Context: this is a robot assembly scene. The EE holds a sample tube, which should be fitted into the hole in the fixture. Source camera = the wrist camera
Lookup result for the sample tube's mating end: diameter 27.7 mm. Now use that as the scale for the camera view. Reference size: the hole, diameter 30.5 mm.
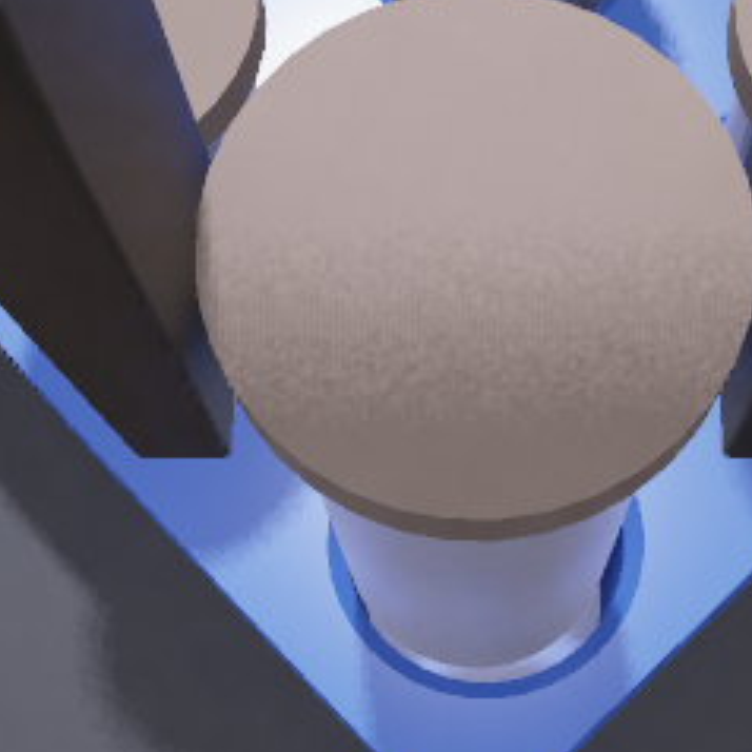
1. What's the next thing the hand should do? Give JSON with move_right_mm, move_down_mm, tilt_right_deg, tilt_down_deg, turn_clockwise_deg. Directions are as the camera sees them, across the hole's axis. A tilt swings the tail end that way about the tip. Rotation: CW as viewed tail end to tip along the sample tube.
{"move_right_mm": 1.0, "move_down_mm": -0.4, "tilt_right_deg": 0, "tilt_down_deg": 0, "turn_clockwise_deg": 0}
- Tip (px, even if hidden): [476, 541]
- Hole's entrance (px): [485, 540]
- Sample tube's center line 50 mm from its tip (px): [476, 425]
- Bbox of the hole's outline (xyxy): [346, 406, 624, 679]
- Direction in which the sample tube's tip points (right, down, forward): [0.00, 0.24, 0.97]
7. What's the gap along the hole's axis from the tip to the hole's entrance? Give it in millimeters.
Hard to tell when looking along the axis: roughly 0 to 16 mm. A side view would help.
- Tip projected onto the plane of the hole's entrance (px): [476, 544]
